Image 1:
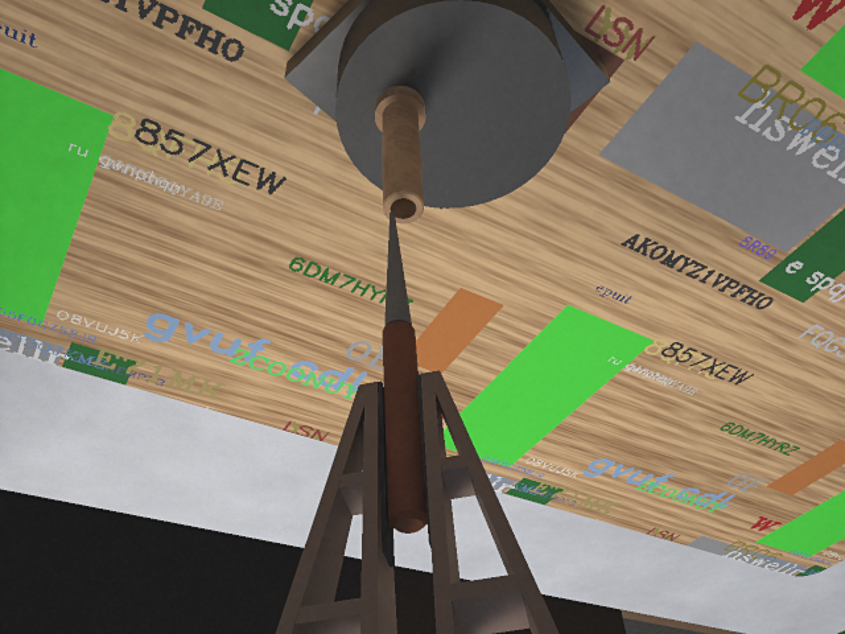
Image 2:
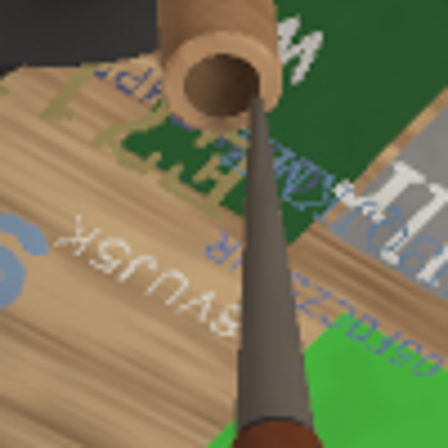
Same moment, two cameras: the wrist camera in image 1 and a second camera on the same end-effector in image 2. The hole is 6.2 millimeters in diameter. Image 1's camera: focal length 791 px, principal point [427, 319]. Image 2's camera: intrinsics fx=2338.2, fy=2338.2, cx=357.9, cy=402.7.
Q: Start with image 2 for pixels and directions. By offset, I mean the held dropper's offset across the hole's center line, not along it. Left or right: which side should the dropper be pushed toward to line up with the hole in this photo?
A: left
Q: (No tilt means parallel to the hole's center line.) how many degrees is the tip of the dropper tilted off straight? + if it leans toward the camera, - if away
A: +2°
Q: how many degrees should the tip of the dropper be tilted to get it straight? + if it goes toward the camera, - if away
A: -2°
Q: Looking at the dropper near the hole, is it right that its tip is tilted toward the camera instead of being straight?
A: Yes
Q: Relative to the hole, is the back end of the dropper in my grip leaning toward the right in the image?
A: No
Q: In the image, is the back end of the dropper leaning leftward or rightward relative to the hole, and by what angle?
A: Leftward, 2°
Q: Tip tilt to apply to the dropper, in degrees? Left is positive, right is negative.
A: +2°
